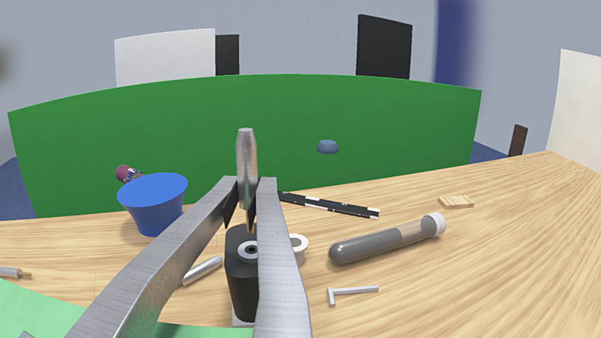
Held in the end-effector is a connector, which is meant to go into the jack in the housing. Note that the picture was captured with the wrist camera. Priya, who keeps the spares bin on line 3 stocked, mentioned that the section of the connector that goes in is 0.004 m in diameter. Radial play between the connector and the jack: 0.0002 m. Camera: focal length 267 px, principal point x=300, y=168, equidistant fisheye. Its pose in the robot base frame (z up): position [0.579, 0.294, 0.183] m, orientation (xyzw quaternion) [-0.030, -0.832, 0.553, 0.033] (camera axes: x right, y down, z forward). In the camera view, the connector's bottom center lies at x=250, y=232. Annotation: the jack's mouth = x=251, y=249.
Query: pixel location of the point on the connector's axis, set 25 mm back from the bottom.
x=248, y=193
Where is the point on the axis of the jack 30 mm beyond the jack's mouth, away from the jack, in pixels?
x=247, y=205
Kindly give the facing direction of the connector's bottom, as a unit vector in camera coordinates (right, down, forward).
[-0.04, 0.92, 0.39]
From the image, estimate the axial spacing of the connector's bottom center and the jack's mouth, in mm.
12 mm
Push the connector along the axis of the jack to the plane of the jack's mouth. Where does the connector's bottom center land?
x=252, y=248
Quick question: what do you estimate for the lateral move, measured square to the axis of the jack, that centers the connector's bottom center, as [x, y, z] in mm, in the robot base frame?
[0.4, 0.7, 0.0]
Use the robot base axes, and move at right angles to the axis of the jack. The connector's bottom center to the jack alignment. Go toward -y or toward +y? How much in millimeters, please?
+y, 1 mm
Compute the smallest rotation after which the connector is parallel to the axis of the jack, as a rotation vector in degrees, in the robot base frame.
[0, 1, 0]
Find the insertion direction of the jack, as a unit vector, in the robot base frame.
[0.00, 0.00, -1.00]
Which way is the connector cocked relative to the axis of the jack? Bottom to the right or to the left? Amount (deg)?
left, 1°
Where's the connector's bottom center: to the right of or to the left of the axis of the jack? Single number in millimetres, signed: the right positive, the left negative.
0
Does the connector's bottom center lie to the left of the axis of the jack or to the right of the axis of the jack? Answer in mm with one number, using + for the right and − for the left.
0
